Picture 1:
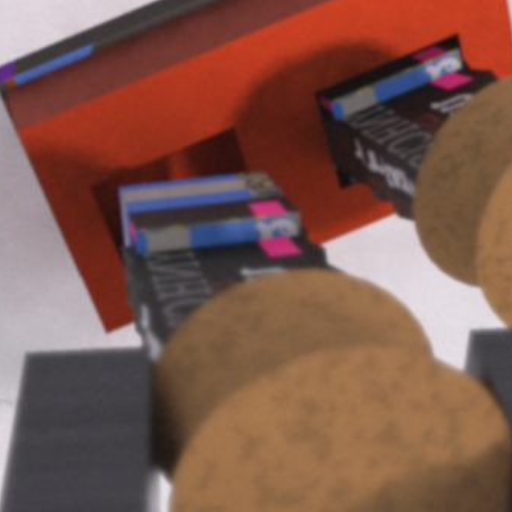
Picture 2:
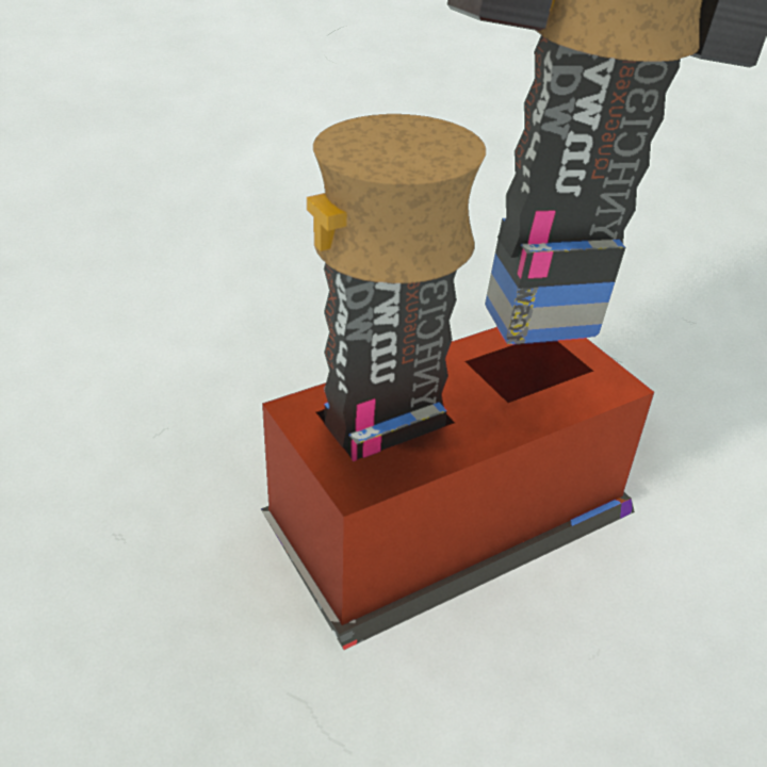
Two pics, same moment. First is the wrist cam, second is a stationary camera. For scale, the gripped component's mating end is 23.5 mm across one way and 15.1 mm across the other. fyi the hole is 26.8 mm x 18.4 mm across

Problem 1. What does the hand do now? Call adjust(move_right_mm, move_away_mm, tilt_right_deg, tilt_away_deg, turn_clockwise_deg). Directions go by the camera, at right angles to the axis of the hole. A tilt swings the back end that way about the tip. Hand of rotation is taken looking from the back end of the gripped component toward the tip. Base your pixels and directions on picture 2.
adjust(-0.7, 0.8, -3, 0, -16)
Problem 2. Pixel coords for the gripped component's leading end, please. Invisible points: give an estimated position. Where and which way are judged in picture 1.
(193, 222)
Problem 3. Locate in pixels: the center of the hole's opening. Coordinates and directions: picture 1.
(179, 204)
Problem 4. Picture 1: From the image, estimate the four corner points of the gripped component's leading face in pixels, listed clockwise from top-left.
(122, 187), (258, 172), (261, 256), (130, 271)
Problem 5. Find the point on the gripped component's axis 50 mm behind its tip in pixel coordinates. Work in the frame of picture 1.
(257, 340)
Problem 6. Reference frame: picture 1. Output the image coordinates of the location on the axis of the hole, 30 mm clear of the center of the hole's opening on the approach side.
(217, 261)
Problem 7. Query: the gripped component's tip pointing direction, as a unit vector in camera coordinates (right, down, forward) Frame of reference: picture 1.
[-0.14, -0.47, 0.87]
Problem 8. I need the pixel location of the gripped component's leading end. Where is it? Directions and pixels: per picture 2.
(540, 322)
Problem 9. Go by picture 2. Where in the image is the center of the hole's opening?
(529, 366)
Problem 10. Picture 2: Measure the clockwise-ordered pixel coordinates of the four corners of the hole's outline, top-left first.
(464, 361), (548, 332), (594, 371), (508, 403)
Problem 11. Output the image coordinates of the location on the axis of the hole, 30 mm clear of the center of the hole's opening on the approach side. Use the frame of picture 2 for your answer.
(548, 262)
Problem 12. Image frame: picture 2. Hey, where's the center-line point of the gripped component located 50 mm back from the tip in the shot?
(591, 122)
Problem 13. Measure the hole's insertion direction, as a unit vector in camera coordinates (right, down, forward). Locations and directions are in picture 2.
[-0.04, 0.78, 0.63]
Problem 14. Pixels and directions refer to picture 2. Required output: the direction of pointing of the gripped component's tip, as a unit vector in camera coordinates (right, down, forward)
[-0.09, 0.77, 0.63]
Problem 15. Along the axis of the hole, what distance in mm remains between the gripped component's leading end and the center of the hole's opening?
14 mm
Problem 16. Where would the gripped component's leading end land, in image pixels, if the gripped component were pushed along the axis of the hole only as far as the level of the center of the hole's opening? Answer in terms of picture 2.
(531, 368)
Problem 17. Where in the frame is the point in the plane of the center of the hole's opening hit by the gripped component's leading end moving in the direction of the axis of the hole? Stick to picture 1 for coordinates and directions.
(177, 198)
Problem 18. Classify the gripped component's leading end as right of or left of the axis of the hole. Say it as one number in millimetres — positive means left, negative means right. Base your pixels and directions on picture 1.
0
